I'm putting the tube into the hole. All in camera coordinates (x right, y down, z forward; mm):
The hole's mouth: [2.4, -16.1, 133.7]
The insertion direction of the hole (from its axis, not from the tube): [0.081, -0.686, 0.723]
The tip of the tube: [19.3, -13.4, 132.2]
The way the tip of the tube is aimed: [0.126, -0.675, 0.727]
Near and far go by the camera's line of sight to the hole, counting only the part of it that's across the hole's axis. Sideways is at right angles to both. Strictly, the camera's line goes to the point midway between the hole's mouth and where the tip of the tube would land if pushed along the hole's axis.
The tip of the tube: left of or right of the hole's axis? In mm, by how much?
17 mm right
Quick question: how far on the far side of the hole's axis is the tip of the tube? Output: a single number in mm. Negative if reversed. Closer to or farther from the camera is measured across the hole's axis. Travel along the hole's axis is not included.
1
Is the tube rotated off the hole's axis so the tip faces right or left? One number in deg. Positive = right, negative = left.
3
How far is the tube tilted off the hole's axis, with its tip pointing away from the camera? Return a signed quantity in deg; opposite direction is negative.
1
